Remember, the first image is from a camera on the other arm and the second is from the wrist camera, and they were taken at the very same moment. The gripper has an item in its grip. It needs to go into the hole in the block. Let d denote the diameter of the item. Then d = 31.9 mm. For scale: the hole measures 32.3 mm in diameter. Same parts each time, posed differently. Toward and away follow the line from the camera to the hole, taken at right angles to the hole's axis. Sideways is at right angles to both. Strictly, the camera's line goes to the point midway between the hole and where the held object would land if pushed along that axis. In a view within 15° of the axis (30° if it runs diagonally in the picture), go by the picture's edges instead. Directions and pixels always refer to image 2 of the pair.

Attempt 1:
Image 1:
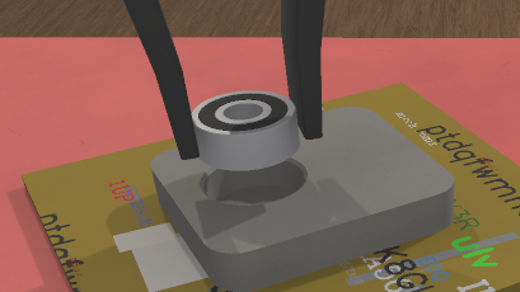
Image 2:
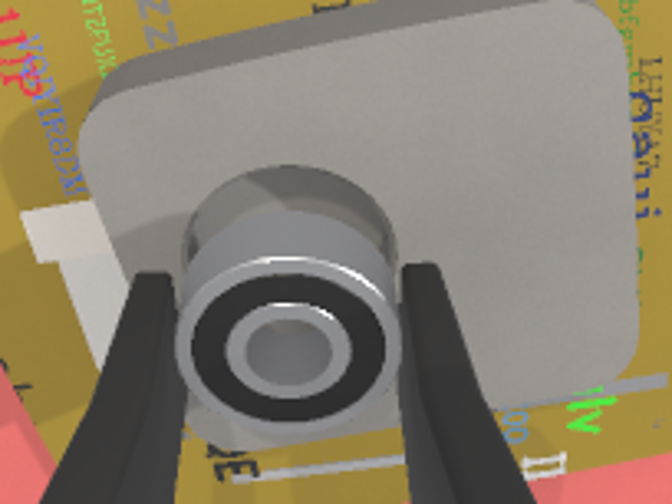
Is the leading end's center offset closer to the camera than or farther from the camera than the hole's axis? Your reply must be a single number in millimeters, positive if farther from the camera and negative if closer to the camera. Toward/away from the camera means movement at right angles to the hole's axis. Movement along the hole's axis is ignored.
0.0
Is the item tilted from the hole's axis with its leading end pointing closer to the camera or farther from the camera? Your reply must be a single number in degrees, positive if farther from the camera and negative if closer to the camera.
0.0
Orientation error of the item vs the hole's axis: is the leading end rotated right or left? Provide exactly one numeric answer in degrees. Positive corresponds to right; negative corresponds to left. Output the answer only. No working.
0.0
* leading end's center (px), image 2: (289, 303)
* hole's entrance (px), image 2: (289, 261)
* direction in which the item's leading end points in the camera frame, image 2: [0.02, -0.61, 0.79]

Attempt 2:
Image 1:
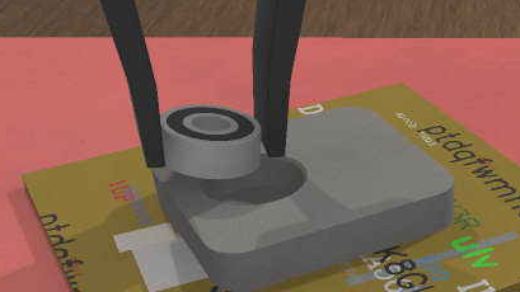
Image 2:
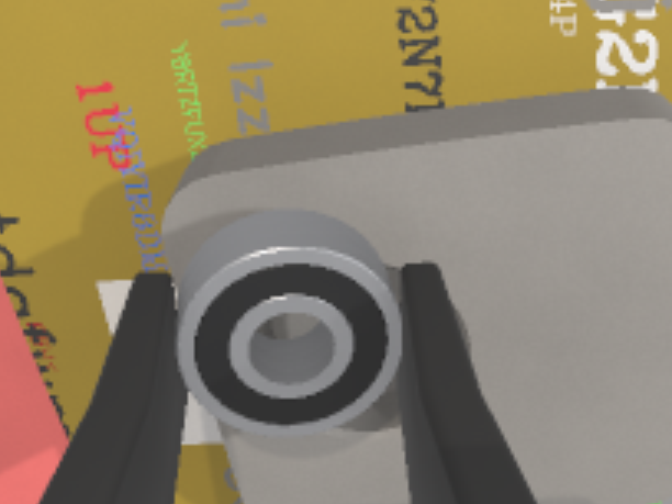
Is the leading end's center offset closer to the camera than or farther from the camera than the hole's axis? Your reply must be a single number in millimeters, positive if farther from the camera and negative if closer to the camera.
-10.1
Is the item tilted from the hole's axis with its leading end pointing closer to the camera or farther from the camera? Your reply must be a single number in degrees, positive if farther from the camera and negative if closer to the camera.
1.8
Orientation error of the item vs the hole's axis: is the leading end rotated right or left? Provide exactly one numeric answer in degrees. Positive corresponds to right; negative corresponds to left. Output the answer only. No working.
-10.9
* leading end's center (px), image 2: (284, 305)
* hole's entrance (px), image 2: (362, 357)
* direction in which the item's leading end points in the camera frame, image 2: [-0.07, -0.53, 0.84]

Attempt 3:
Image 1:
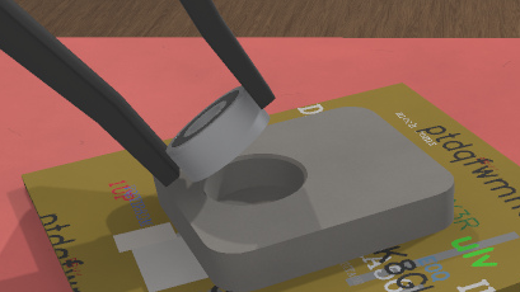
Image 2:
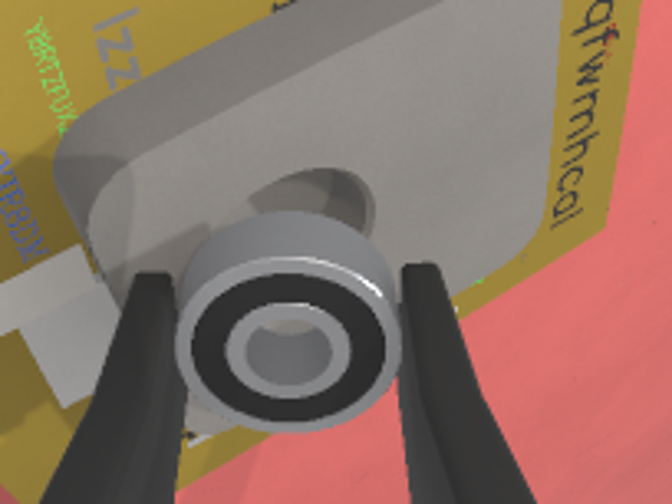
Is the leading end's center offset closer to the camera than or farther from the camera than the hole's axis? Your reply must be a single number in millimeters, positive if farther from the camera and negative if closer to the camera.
-4.5
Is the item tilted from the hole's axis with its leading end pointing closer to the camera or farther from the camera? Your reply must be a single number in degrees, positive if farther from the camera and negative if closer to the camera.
26.8
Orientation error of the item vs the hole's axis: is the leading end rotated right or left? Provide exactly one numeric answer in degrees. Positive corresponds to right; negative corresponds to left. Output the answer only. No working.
21.0
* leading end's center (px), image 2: (289, 303)
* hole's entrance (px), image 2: (285, 256)
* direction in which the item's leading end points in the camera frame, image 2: [0.02, -0.61, 0.79]
